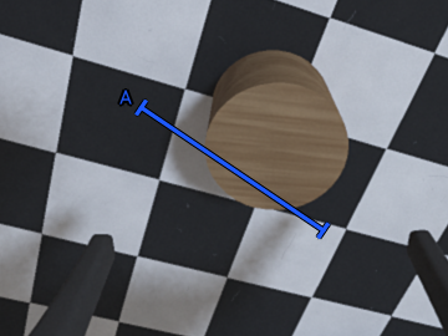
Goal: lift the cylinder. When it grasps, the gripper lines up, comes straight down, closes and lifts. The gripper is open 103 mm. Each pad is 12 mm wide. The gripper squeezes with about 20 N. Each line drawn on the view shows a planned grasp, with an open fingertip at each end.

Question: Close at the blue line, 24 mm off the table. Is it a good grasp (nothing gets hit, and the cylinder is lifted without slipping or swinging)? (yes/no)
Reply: no
